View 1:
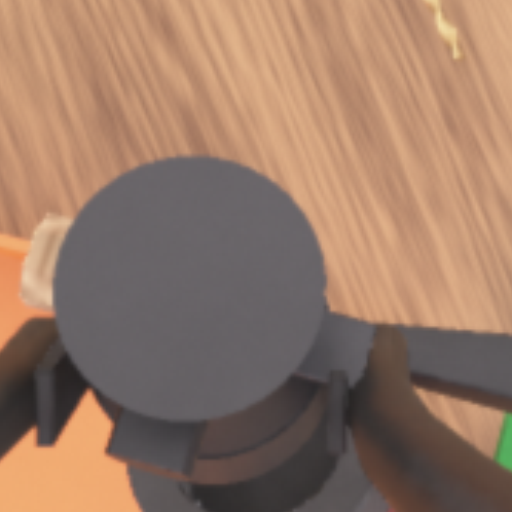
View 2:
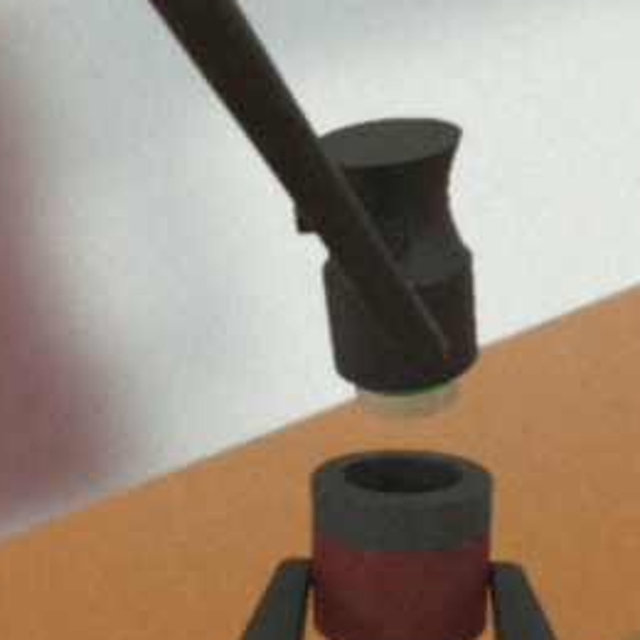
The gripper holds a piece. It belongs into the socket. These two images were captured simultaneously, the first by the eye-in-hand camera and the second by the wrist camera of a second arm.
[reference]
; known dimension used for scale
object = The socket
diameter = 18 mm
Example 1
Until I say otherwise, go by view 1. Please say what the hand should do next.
Swing the piece's tail end 13° left and 10° toward the top of the picture, pivoting on its leading end. Shift the piece 1 mm toward the bottom of the picture. Then guide it straight in.

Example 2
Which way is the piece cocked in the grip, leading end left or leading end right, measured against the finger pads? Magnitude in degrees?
0°
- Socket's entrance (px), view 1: (255, 432)
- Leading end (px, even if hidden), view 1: (221, 381)
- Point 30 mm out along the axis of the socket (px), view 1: (162, 319)
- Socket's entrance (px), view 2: (401, 474)
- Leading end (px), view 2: (409, 394)
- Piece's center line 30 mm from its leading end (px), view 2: (390, 196)
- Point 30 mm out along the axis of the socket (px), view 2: (405, 273)
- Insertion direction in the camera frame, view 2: [0.00, 0.94, 0.33]
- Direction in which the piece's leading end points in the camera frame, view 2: [0.12, 0.82, 0.56]
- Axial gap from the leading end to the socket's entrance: 12 mm
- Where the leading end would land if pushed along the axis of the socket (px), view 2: (407, 473)
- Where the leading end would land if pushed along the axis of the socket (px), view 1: (256, 423)
